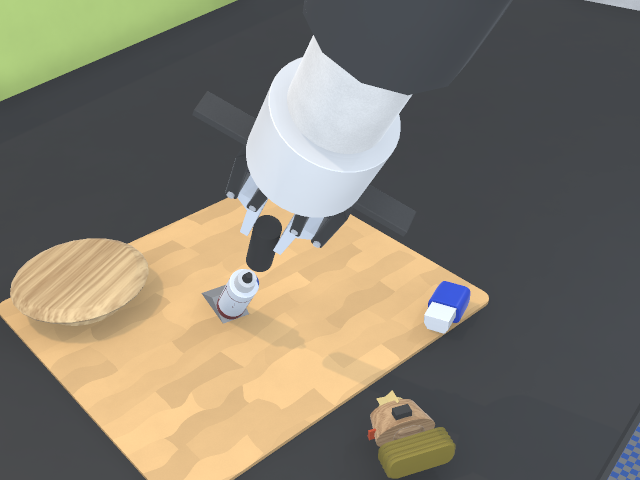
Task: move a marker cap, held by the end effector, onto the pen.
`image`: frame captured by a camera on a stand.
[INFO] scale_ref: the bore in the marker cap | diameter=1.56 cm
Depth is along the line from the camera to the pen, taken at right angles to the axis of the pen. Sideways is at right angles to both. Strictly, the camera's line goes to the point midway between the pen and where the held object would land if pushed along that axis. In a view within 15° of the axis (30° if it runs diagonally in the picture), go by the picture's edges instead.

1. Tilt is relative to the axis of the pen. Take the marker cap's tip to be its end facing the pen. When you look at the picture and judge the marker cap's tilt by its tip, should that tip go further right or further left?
The tip should go further left.
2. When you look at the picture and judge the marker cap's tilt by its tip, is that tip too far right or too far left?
The tip is too far right.
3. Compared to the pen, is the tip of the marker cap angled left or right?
Right.
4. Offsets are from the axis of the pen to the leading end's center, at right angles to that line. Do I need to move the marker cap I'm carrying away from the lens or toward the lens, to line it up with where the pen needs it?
I need to move it toward the lens.
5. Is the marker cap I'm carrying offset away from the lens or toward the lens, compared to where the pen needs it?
It's offset away from the lens.
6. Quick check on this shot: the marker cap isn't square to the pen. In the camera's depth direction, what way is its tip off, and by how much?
Toward the camera, 5°
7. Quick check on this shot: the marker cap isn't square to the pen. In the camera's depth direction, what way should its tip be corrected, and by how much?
Away from the camera, 5°
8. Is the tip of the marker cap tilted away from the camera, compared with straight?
No
